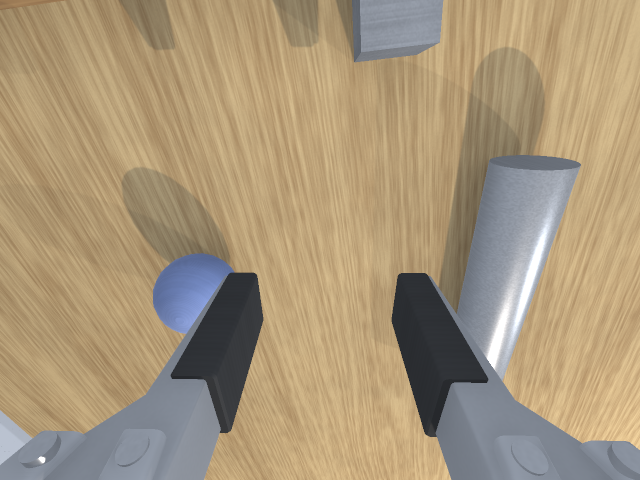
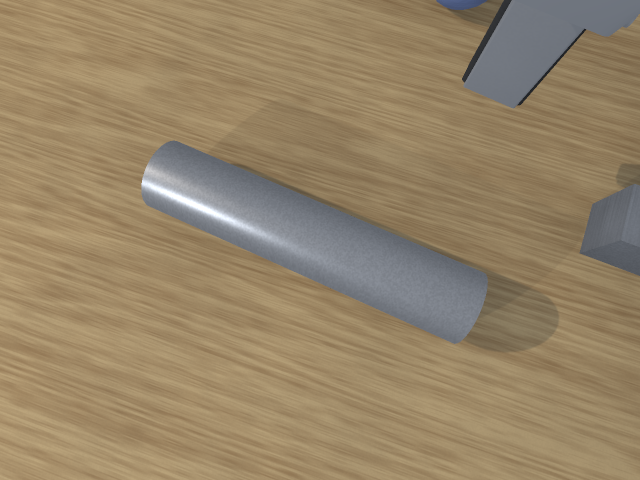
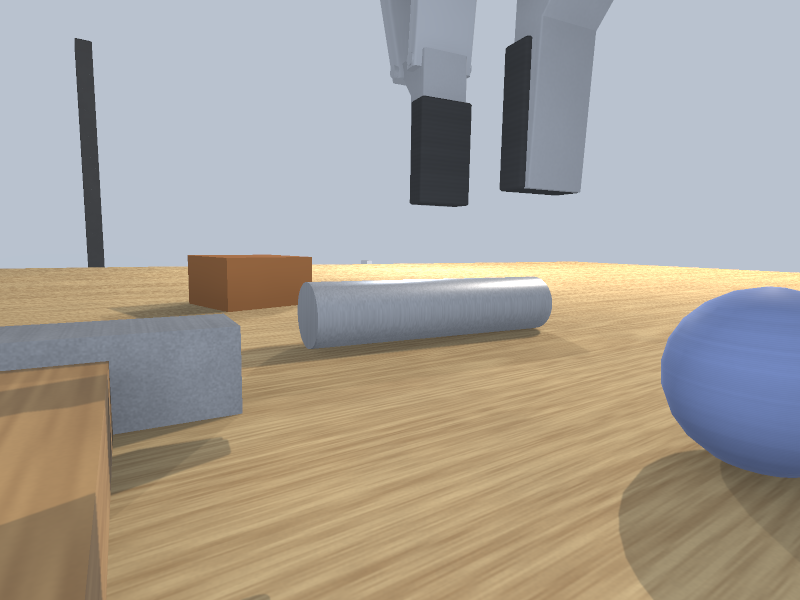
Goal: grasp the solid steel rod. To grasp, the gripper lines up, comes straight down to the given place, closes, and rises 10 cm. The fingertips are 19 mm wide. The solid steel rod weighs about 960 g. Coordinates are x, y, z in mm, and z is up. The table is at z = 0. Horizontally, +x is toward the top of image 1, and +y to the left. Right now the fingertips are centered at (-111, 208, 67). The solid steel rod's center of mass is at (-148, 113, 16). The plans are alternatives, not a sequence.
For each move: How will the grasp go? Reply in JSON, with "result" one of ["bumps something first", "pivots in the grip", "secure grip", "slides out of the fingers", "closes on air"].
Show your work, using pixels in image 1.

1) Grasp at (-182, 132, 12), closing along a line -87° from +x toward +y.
Open fingertips: (408, 332) and (481, 331)
Their height above the table: 12 mm
Way in: a finger hits the solid steel rod at (496, 368).
Answer: {"result": "bumps something first"}

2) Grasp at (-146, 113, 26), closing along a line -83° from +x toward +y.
Open fingertips: (459, 306) and (549, 299)
Their height above the table: 26 mm
Way in: clear.
The fingers overlap it by 7 mm from their tips.
They meet a corner or a slope.
That's too steep for friction to hold.
Answer: {"result": "slides out of the fingers"}
